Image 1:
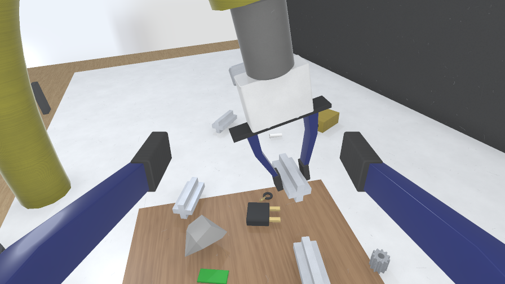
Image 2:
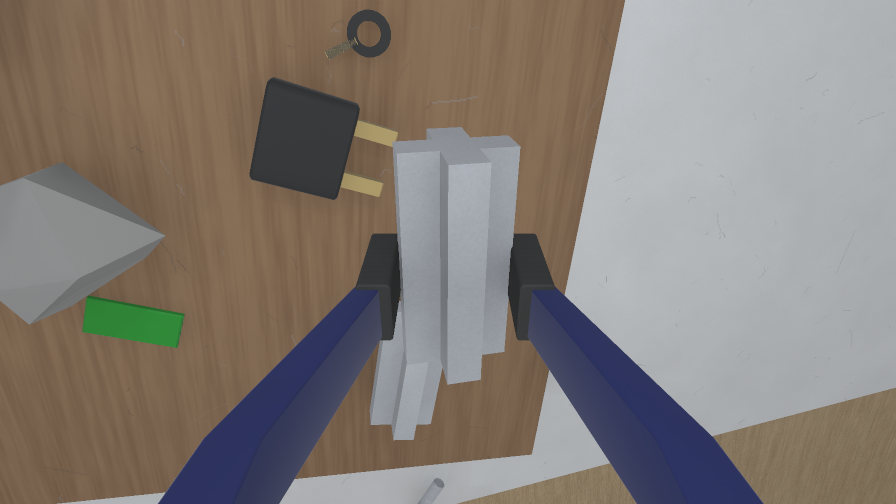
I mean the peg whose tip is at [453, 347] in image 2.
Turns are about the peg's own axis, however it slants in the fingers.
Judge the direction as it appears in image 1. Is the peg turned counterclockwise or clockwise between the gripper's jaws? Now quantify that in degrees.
11° clockwise
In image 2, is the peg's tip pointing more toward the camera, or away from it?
away
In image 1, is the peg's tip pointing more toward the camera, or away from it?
toward
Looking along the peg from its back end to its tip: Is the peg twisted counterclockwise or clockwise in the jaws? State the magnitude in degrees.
11° counterclockwise
